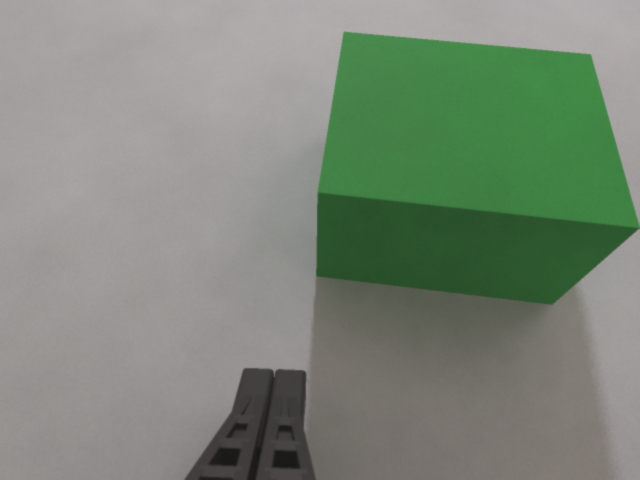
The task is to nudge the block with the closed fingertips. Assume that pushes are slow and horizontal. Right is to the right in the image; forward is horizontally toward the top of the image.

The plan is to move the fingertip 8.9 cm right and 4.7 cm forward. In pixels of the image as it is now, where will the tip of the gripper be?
(589, 220)

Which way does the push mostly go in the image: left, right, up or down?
right

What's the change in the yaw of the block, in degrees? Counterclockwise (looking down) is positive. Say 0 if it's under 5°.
26
